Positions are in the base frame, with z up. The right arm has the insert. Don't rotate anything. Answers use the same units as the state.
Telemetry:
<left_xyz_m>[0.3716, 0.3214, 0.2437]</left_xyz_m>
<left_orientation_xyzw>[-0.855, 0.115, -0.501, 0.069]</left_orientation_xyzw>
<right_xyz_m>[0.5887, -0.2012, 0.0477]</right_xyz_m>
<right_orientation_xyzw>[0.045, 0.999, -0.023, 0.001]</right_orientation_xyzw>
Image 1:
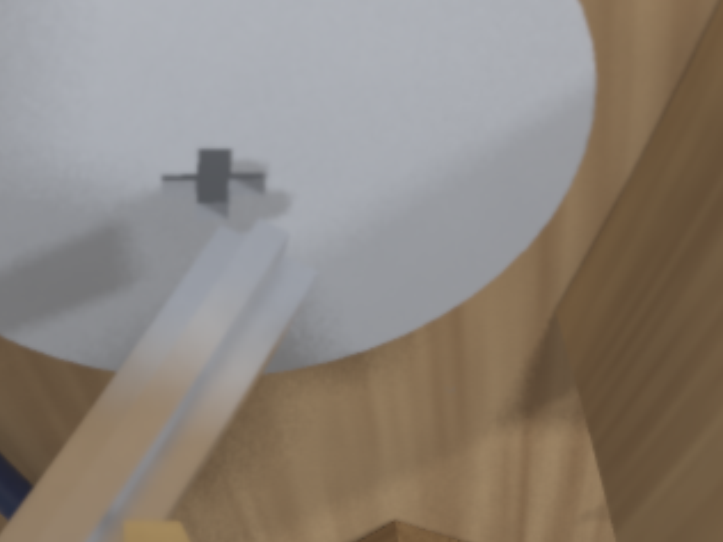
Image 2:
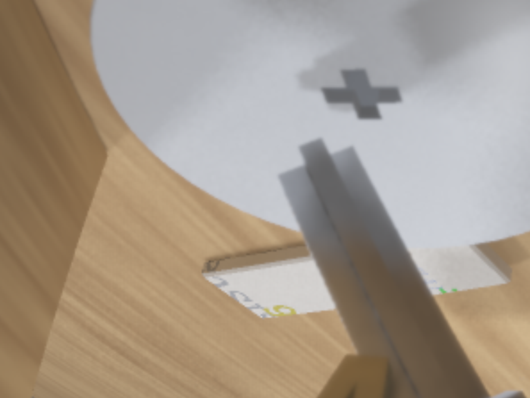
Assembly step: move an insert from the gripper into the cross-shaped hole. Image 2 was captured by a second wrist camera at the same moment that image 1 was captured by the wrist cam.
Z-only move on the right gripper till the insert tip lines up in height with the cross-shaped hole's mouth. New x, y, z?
[0.5887, -0.2012, 0.0381]
